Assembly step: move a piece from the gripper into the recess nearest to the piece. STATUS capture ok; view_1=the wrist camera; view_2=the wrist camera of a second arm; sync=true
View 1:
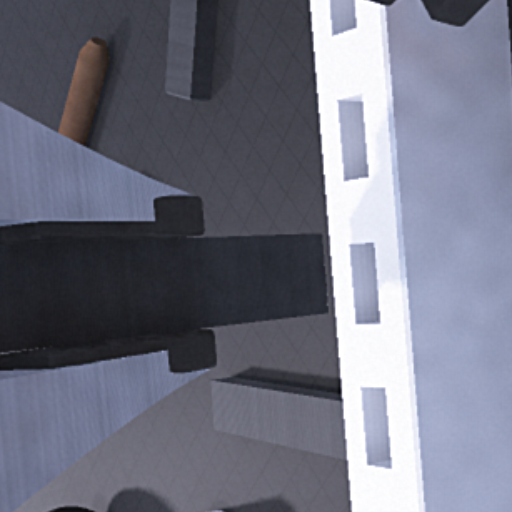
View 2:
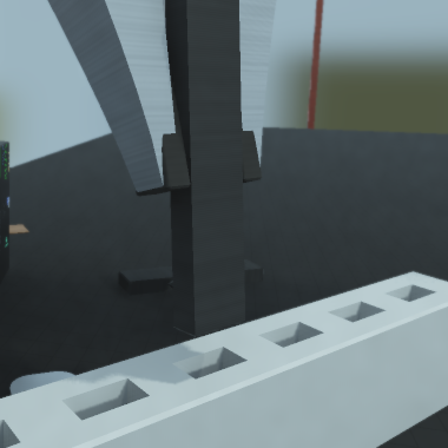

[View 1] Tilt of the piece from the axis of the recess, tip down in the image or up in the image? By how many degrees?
0°
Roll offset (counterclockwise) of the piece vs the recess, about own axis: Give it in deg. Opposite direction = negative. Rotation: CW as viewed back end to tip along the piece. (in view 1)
0
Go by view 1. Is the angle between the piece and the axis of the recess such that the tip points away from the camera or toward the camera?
away
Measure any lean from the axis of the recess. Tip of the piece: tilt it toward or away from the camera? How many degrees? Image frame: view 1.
Toward, 6°
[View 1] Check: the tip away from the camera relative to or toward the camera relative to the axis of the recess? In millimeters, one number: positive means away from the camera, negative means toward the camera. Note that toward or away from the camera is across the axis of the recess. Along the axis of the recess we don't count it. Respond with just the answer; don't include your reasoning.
2.0
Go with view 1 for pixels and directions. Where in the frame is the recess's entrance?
(364, 283)
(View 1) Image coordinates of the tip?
(315, 274)
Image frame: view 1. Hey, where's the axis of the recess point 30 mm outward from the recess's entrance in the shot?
(234, 295)
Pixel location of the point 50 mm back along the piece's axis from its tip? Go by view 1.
(74, 292)
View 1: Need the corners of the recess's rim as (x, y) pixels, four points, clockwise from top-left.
(348, 244), (374, 241), (380, 324), (355, 324)
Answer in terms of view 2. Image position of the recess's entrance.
(210, 362)
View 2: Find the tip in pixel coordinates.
(210, 326)
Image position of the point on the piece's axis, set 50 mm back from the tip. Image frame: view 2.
(204, 103)
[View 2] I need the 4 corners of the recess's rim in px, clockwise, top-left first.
(172, 363), (223, 346), (247, 360), (195, 379)
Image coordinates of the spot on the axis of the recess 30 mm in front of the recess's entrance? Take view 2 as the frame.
(216, 237)
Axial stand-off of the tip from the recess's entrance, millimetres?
10.2 mm
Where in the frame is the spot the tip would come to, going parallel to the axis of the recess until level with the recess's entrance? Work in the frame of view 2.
(207, 369)
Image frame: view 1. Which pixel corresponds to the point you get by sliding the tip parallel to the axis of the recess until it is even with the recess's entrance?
(356, 270)
